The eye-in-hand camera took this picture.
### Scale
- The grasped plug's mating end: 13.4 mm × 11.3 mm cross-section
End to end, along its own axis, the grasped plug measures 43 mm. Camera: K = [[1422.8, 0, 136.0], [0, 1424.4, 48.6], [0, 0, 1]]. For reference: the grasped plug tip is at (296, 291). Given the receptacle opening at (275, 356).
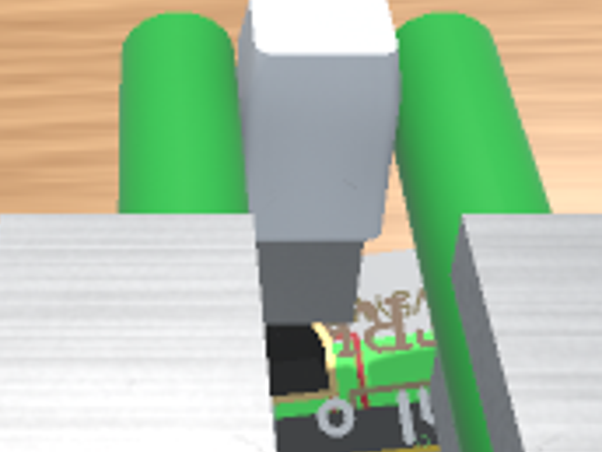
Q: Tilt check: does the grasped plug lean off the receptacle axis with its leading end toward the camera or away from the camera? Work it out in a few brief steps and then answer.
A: Leading end at (296, 291)
30 mm back along its center line: (313, 113)
If it were straight, that would be at (265, 173)
The difference has a component of 54.3 px away from the camera
At about 7.34 px/mm, that's 54.3 / 7.34 = 7.4 mm
Its top leans asin(7.4 / 30) = 14° that way, so its leading end points toward the camera
=> toward
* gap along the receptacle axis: 18.3 mm
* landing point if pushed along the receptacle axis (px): (311, 350)
